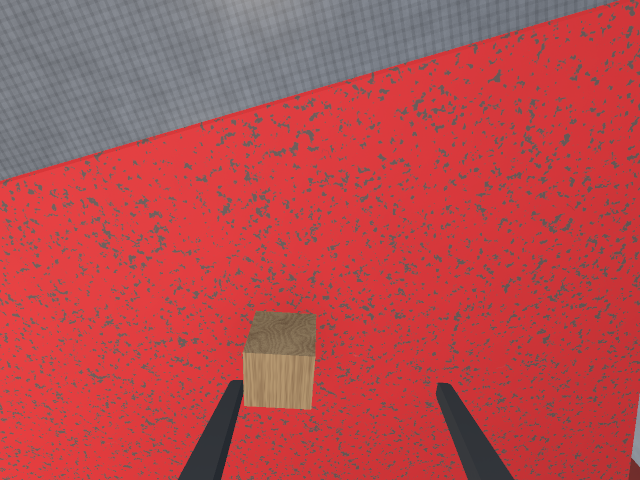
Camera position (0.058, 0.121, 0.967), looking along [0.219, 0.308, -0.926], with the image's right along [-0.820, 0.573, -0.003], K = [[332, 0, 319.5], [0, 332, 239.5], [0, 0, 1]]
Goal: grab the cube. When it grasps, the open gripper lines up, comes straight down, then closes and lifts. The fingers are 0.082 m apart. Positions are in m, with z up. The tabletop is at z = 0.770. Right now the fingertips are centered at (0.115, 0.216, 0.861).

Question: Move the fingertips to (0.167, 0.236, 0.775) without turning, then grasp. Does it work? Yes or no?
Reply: Yes

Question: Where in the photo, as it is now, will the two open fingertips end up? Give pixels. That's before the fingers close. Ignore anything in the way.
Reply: (230, 340) and (345, 342)
